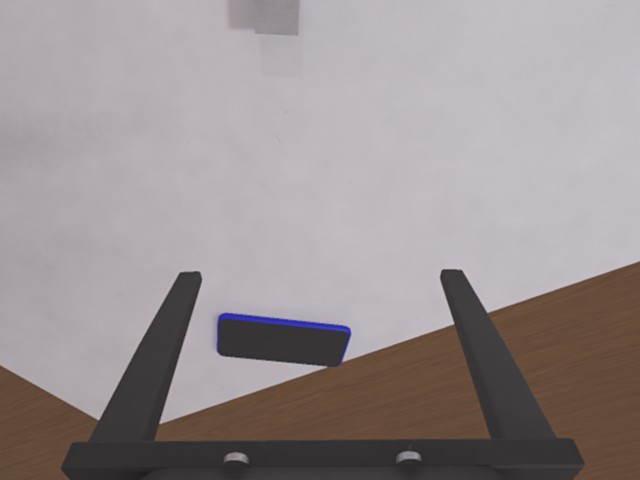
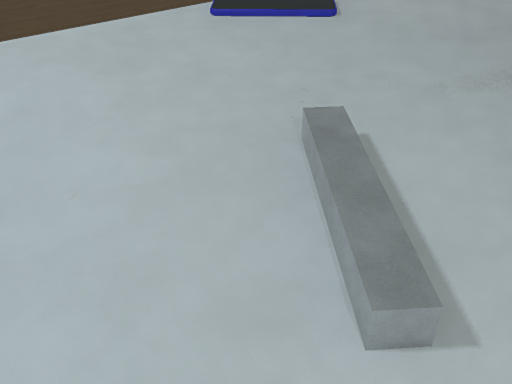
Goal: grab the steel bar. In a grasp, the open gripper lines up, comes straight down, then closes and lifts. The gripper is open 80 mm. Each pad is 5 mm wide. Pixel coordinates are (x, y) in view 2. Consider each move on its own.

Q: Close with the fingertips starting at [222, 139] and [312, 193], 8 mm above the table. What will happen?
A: A finger hits the steel bar on the way in.

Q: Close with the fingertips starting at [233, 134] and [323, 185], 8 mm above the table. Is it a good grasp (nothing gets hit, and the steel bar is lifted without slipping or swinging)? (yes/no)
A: no

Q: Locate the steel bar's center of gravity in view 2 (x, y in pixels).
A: [351, 197]

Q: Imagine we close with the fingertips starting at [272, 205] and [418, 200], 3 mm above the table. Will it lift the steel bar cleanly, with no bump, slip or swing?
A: Yes

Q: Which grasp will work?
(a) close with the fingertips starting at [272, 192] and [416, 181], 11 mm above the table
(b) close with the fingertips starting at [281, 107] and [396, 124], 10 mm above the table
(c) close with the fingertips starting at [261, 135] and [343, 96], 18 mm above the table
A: (a)

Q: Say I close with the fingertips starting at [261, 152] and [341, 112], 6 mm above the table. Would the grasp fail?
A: Yes.

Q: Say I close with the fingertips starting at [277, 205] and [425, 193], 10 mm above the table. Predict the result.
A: It's held firmly, and lifts cleanly.
